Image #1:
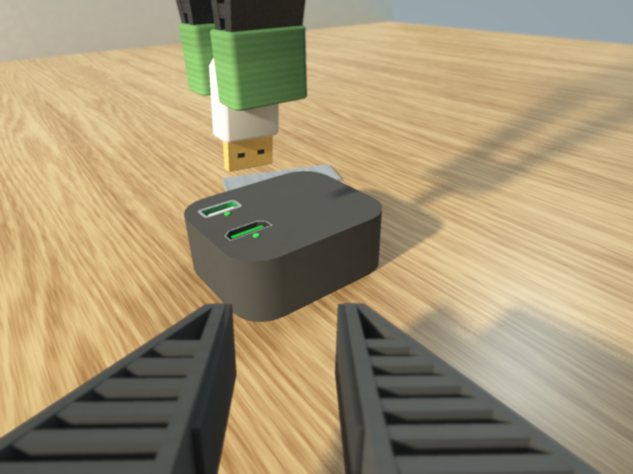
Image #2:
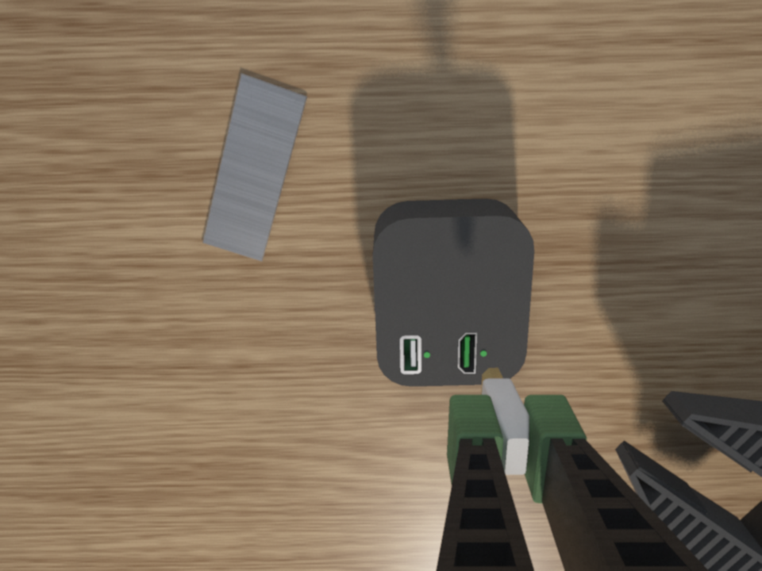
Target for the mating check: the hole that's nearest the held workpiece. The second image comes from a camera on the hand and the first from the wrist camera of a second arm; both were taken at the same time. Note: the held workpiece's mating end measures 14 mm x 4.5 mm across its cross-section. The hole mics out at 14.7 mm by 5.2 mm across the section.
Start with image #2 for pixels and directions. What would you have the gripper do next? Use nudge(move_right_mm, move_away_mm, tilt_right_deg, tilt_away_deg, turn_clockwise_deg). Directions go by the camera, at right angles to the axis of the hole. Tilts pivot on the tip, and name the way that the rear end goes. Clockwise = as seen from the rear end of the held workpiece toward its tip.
nudge(-3.4, -0.3, -3, 3, -2)
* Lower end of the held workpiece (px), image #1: (247,165)
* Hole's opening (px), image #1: (247,229)
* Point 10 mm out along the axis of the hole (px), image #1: (244,201)
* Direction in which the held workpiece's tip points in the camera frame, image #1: [-0.05, 0.87, 0.50]
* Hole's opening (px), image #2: (467,353)
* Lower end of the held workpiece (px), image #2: (488,388)
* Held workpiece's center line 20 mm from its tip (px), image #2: (504,426)
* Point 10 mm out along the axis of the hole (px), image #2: (471,369)
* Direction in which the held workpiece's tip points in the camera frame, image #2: [-0.03, -0.33, 0.95]
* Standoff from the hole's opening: 22 mm
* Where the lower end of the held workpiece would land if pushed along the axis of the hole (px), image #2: (477,351)
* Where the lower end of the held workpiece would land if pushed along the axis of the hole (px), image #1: (254,232)
